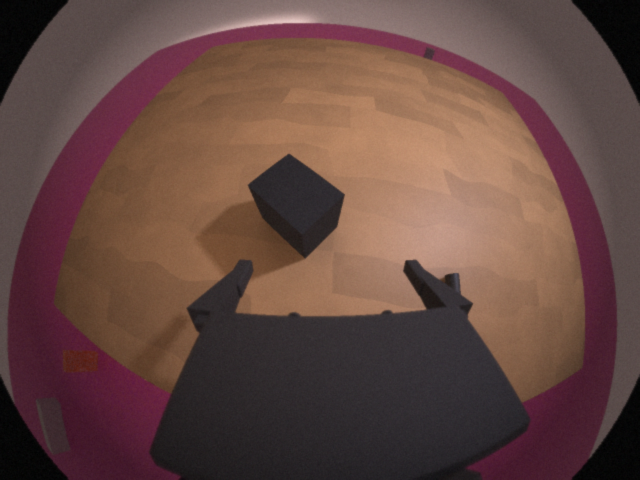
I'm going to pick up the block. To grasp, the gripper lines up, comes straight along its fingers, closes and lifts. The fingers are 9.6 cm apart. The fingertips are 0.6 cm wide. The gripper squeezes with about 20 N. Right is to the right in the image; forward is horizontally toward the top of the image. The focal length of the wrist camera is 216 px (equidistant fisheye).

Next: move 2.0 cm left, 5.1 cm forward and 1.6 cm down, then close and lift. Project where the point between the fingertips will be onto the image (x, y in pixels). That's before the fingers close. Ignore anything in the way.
(301, 207)

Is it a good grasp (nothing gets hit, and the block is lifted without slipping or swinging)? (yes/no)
no

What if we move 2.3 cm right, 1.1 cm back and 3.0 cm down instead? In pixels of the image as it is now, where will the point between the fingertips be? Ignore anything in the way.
(358, 290)

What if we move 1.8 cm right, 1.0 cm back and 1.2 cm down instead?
(356, 285)

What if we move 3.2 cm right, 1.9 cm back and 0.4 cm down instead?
(381, 296)

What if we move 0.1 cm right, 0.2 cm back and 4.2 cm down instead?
(327, 282)

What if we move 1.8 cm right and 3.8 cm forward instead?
(355, 211)

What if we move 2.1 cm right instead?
(363, 266)

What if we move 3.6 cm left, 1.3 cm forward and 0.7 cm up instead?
(270, 242)

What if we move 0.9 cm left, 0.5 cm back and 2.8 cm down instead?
(314, 282)
